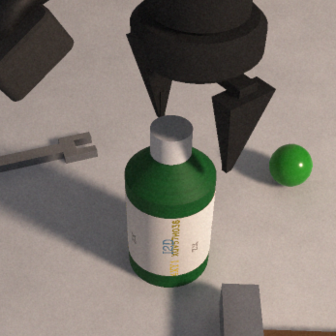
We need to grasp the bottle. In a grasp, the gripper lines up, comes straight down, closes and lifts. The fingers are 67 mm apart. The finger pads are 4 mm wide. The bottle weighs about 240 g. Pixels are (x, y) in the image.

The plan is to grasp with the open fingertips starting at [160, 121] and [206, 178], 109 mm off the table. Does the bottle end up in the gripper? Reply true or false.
true
